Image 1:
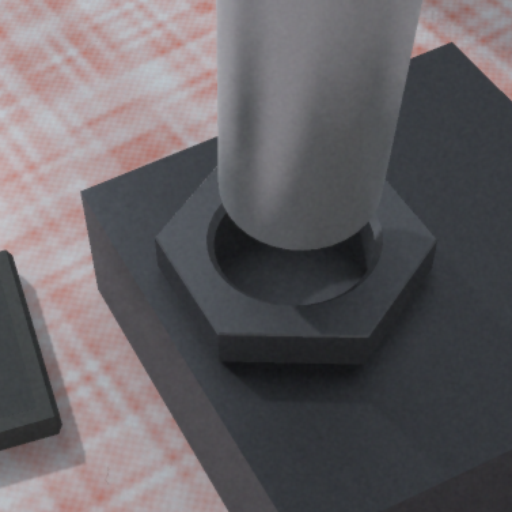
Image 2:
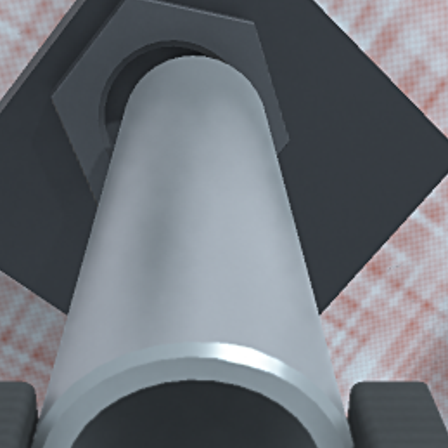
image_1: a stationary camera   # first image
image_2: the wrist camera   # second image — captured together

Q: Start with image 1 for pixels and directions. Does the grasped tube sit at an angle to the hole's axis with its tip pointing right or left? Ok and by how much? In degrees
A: 1.7° left
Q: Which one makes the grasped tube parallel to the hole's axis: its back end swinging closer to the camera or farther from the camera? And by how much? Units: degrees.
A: 8.7° farther
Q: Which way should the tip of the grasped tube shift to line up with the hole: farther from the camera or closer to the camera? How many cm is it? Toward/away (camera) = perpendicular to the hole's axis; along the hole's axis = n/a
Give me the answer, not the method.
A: 0.33 cm closer
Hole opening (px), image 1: (293, 237)
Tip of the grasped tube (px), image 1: (300, 180)
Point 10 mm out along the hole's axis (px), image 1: (295, 206)
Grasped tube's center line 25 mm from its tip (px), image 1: (307, 103)
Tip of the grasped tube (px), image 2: (195, 130)
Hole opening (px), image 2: (175, 120)
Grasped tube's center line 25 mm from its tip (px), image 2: (195, 162)
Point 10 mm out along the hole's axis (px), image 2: (179, 128)
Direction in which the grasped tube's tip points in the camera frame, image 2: [-0.08, -0.51, 0.86]
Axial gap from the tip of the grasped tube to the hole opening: 1.44 cm
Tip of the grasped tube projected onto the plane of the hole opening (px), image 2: (188, 119)
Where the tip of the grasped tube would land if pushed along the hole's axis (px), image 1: (298, 226)
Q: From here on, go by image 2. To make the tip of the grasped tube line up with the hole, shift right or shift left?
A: Left
